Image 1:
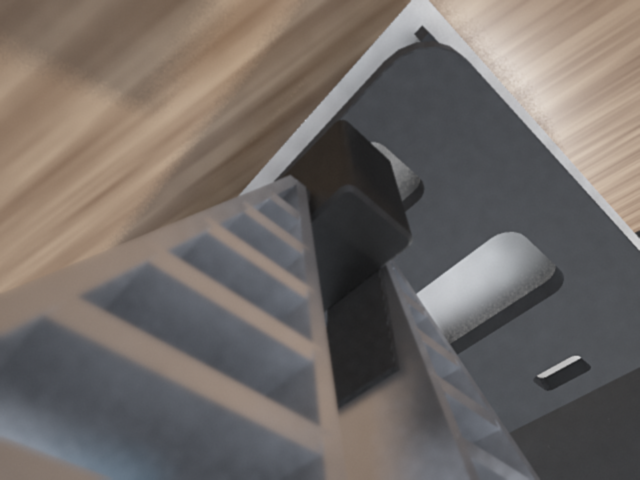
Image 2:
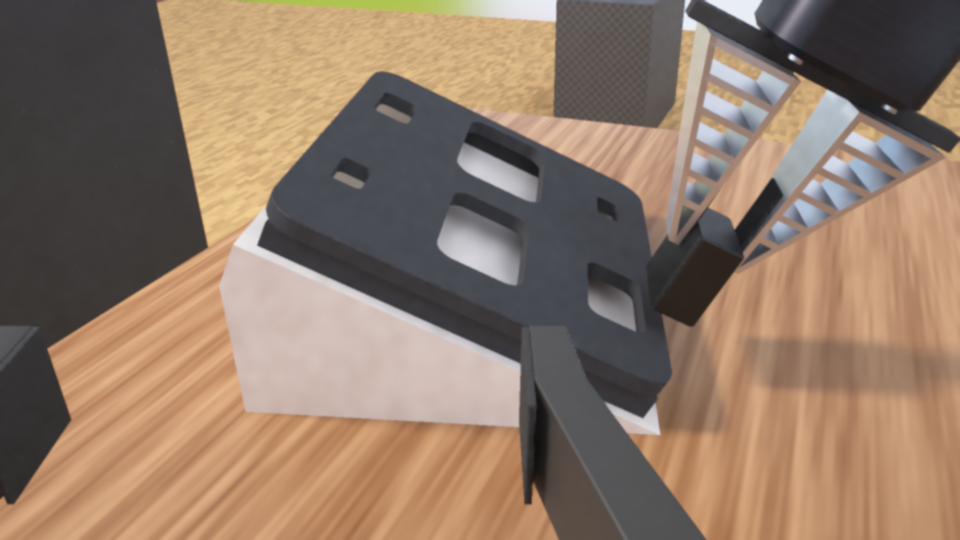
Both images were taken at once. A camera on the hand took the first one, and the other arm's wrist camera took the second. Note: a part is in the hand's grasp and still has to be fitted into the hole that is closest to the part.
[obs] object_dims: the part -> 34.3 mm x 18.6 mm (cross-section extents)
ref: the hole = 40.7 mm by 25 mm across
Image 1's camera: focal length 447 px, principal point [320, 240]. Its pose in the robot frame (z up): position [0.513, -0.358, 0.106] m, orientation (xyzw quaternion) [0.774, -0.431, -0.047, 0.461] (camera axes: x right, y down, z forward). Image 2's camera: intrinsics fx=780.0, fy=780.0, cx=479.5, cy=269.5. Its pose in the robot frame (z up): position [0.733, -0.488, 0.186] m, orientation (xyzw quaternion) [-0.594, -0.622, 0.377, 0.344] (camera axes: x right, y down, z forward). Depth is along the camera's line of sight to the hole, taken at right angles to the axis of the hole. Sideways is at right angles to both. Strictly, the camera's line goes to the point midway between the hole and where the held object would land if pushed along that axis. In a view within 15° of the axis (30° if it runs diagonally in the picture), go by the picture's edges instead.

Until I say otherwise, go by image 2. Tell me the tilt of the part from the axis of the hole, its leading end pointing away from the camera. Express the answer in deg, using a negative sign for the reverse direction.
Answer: 0
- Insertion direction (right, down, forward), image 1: [0.01, -0.57, 0.82]
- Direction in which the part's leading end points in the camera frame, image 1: [0.01, -0.57, 0.82]
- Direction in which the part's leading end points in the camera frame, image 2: [-0.42, 0.77, 0.48]
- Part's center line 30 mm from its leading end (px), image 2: [710, 235]
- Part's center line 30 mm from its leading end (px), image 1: [320, 255]
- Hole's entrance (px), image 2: [615, 295]
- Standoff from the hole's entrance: 12 mm
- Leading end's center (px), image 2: [667, 296]
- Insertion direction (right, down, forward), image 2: [-0.42, 0.77, 0.48]
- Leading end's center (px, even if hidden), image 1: [321, 185]
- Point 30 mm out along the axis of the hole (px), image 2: [654, 236]
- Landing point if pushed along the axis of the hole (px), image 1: [321, 166]
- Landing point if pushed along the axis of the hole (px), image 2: [652, 318]
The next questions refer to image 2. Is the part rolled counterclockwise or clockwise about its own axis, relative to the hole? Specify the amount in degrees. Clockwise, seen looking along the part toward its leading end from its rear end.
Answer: Clockwise, 1°
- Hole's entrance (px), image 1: [352, 209]
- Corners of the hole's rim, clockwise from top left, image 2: [587, 259], [639, 283], [647, 336], [588, 309]
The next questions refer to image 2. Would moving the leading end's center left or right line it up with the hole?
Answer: Left
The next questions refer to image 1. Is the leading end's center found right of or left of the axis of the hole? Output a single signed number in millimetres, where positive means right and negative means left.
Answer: -8
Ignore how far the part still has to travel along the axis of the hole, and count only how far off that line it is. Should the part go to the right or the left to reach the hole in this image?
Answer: The right
